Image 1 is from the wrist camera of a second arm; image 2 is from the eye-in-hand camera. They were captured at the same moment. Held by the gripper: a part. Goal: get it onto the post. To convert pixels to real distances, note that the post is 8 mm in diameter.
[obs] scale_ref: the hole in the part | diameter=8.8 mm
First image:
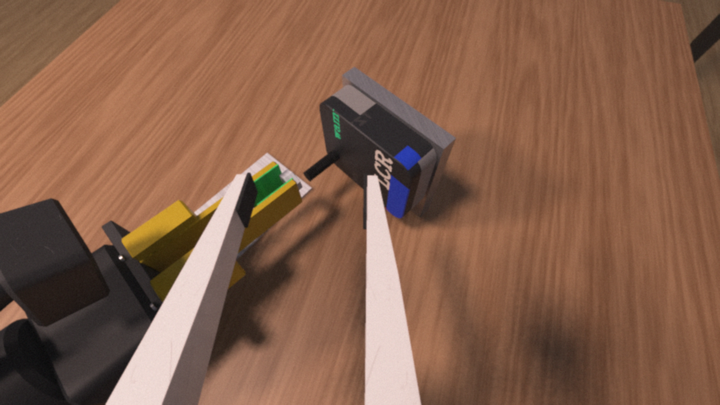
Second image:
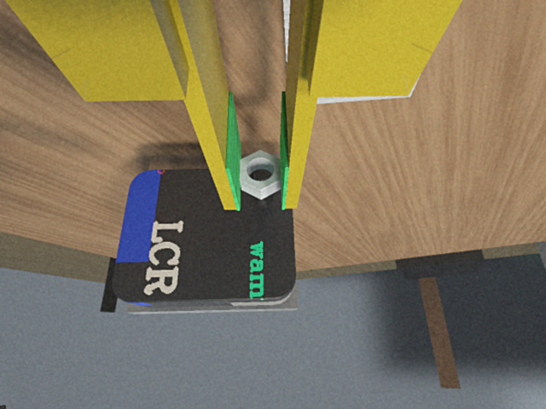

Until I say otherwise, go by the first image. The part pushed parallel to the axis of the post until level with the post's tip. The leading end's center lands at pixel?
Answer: (305,170)

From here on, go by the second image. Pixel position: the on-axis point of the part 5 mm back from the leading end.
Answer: (260,172)

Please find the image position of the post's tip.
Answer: (263,170)

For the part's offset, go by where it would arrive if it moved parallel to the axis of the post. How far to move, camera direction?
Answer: 8.5 mm away from the camera.

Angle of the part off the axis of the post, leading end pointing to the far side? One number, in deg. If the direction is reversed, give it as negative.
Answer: -2

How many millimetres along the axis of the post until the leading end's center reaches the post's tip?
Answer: 8.4 mm

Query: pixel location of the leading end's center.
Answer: (261,180)

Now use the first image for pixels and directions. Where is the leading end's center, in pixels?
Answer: (295,178)

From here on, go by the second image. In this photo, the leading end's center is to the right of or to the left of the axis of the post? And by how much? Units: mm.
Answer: 0.9 mm left

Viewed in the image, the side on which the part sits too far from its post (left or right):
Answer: Left

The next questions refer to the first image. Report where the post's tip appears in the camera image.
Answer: (307,176)

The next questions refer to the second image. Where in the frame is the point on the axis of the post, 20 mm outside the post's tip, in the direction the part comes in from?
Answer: (261,138)

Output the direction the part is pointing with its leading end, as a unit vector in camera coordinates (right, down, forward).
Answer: [0.00, 0.43, 0.90]

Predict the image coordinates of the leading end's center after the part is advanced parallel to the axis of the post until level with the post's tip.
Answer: (261,191)
